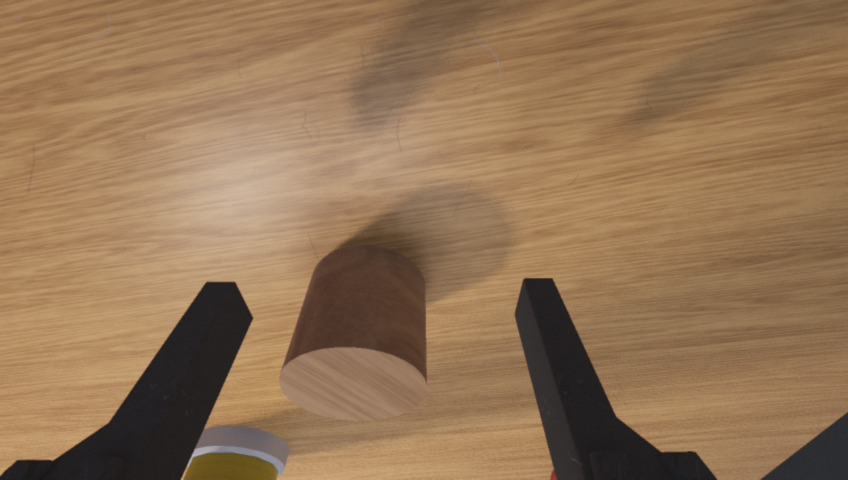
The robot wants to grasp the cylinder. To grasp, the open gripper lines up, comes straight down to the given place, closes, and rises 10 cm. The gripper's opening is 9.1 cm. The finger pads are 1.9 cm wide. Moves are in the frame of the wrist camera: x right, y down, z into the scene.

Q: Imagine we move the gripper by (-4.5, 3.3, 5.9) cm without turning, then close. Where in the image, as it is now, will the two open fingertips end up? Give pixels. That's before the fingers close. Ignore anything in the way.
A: (214, 346) and (396, 344)

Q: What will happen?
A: A finger hits the cylinder on the way in.
